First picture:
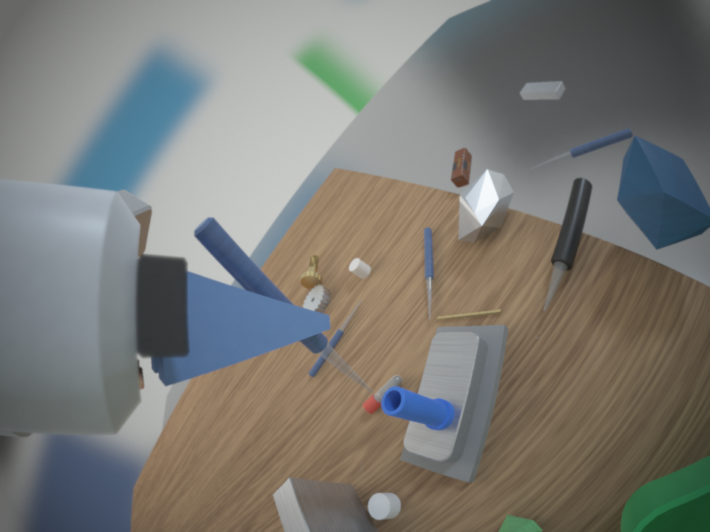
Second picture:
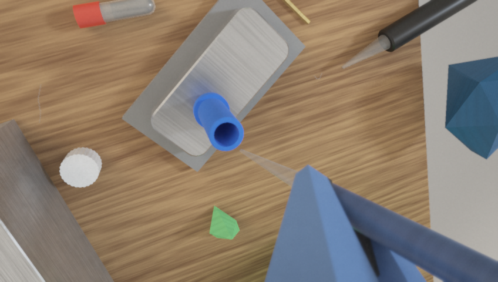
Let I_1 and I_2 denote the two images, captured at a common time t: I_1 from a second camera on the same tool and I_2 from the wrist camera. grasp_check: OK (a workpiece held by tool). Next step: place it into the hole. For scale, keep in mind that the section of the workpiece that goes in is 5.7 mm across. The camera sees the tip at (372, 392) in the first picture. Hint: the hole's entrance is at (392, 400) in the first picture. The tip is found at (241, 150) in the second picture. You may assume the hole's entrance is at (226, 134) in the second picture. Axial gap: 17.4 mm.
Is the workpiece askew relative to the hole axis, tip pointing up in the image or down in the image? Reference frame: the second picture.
down

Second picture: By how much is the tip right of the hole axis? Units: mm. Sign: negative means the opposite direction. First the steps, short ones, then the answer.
Tip at (241, 150), hole at (226, 134)
Gap along the axis ≈ 17.4 mm
Pushed straight in, it lands at (231, 136)
Its miss has a component of 5.0 px right
Scale that way ≈ 2.31 px/mm
Offset = 5.0 / 2.31 = 2.2 mm
Answer: 2.2

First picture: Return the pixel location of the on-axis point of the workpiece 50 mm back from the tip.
(303, 329)

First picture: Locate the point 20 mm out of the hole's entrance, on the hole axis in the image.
(364, 391)

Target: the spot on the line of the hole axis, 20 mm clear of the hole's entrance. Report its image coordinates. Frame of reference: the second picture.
(236, 150)

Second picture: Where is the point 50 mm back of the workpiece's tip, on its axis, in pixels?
(333, 199)

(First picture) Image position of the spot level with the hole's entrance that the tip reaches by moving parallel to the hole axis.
(396, 400)

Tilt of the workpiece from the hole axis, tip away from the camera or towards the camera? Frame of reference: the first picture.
away

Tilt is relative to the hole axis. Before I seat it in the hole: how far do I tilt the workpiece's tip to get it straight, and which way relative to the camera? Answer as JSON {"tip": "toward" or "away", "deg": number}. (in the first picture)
{"tip": "toward", "deg": 9}
